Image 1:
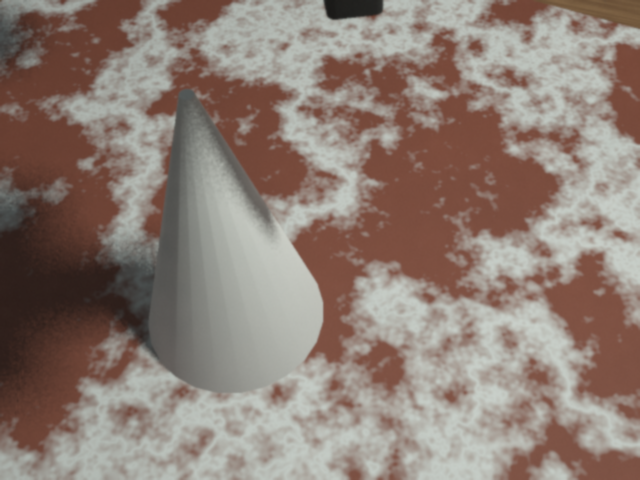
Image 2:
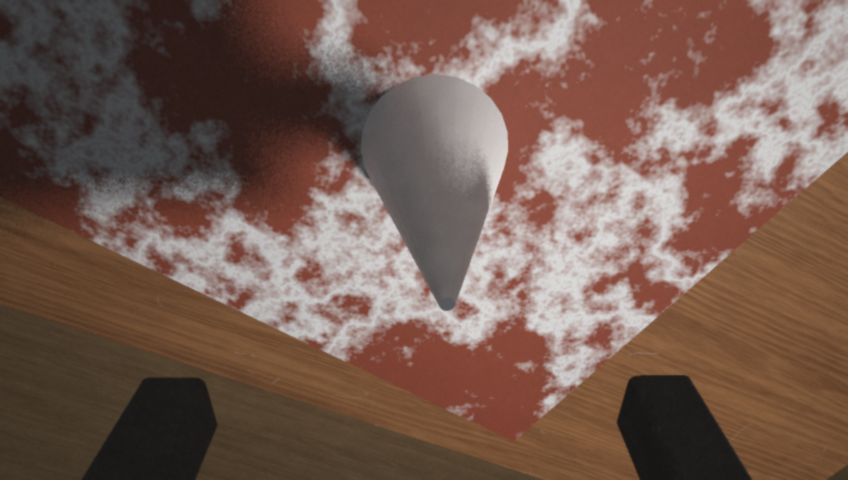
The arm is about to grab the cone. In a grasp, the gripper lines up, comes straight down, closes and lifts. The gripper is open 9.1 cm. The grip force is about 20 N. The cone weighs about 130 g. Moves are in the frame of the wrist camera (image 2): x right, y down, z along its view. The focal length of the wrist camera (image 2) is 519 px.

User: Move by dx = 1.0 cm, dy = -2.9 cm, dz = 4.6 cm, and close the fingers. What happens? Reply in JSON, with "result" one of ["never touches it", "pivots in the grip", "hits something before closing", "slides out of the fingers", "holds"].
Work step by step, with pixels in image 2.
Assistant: Open fingertips: (303, 263) and (596, 262)
Their height above the table: 9.1 cm
Way in: clear.
The fingers overlap it by 2.4 cm from their tips.
Width at the pads: 1.7 cm
Once gripped, the pads press on it about 15° from head-on.
Weight: about 130 g
Center of mass: (436, 176), 0.1 cm horizontally from the middle of where it's gripped
The pads can hold that.
Answer: {"result": "holds"}

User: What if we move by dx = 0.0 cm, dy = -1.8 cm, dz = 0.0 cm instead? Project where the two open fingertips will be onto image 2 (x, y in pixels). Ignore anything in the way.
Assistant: (212, 322) and (621, 320)
